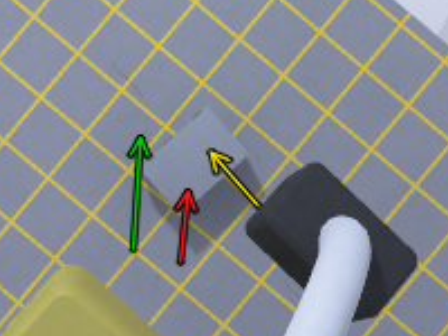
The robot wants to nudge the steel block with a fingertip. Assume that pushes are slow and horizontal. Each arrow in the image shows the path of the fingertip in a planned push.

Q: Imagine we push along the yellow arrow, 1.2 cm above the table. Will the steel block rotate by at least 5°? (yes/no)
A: yes
